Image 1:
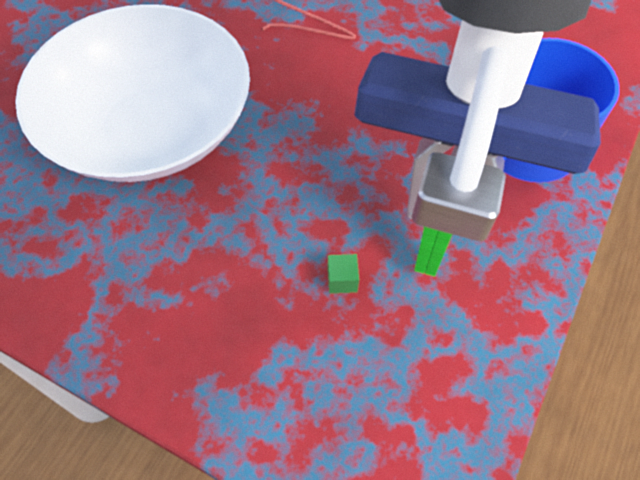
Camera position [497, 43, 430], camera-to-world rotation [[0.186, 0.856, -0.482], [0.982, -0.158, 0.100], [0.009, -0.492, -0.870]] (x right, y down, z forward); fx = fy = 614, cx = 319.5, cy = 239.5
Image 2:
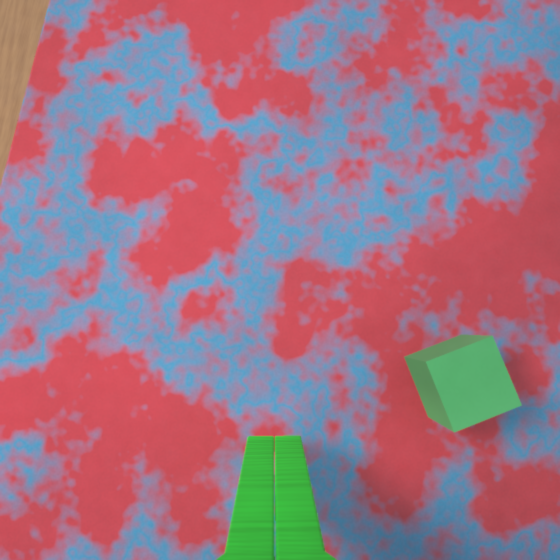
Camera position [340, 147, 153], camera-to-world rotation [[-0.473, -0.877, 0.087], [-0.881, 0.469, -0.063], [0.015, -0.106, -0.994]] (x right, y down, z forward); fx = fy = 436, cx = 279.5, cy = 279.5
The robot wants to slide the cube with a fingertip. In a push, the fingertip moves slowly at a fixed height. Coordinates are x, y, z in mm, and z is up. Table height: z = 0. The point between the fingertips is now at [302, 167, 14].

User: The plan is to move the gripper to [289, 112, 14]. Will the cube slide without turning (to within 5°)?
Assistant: No.
